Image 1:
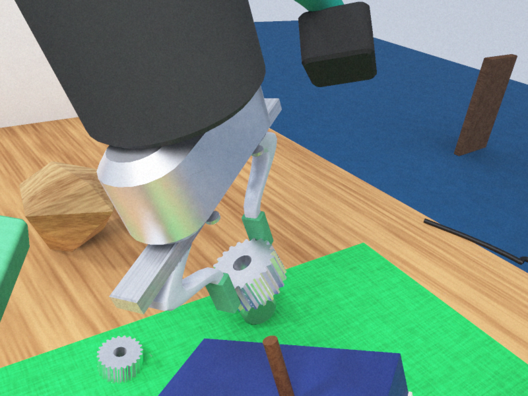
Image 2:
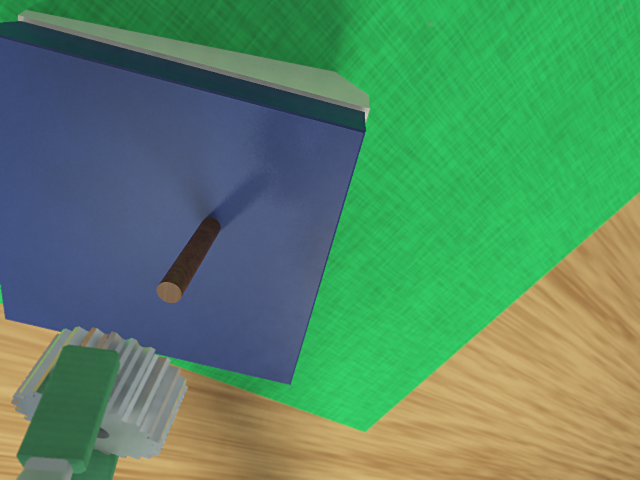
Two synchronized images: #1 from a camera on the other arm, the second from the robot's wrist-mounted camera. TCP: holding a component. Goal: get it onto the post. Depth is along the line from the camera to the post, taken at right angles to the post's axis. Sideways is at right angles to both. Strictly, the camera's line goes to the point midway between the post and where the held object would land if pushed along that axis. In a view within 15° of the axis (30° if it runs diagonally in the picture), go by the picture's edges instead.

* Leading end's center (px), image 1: (255, 283)
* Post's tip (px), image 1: (270, 340)
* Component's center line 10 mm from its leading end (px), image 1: (244, 267)
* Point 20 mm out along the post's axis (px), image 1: (257, 299)
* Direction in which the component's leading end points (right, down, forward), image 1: [0.40, 0.74, 0.53]
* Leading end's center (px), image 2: (121, 366)
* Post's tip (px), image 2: (169, 292)
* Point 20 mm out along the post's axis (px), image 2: (134, 347)
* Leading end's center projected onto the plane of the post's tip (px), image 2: (171, 289)
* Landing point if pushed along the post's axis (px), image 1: (272, 338)
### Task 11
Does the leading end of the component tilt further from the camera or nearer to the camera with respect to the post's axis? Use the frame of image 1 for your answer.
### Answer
Further
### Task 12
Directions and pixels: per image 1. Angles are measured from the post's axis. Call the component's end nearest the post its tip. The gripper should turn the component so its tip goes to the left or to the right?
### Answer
So the tip goes to the left.
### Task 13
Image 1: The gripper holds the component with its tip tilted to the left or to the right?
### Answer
The tip is tilted to the right.
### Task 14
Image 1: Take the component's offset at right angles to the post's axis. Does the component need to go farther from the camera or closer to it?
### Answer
Closer to the camera, by 0.8 mm.
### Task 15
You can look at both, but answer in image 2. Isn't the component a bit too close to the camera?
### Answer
Yes
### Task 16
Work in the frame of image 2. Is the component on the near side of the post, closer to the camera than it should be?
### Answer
Yes
